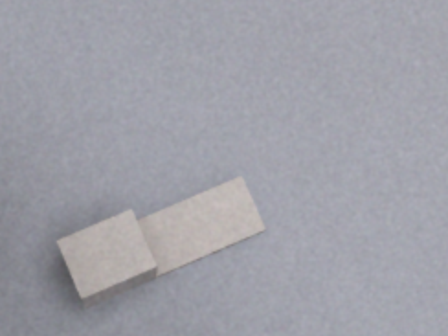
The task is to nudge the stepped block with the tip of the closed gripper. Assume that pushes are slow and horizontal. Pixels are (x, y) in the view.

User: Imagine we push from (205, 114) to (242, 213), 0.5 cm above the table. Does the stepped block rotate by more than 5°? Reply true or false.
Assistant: true
